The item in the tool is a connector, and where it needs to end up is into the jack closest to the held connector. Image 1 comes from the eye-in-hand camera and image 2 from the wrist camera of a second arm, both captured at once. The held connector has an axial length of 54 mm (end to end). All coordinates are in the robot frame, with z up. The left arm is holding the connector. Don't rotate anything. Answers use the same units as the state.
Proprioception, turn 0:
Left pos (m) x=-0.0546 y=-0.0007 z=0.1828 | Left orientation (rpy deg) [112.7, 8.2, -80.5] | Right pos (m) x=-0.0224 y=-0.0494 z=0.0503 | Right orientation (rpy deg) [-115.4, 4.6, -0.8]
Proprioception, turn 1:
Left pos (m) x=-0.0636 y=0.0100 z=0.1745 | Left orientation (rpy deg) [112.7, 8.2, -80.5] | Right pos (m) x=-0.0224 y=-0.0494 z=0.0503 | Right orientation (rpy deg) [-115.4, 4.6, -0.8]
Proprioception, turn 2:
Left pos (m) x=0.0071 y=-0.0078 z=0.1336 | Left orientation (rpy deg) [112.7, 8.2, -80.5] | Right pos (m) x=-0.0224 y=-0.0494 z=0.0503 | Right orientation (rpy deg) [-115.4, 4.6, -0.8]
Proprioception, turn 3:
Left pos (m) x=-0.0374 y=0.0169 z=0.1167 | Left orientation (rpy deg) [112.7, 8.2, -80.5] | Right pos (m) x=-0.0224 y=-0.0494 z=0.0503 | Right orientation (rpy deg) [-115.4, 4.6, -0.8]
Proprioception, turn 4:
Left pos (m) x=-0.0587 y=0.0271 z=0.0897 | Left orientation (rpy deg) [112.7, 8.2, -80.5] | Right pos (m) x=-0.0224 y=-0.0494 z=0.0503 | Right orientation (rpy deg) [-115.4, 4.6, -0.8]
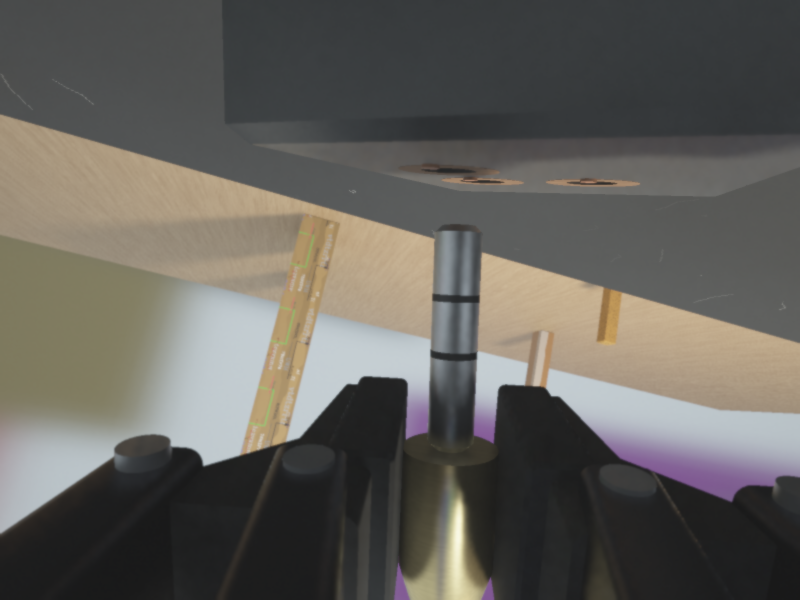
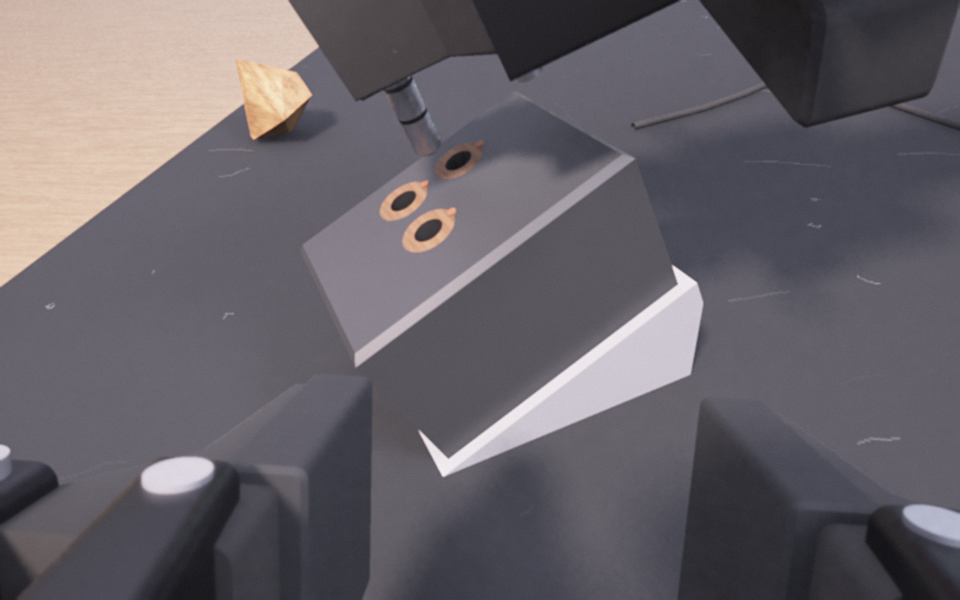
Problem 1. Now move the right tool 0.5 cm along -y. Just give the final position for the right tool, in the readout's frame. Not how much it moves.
x=-0.0224 y=-0.0544 z=0.0503
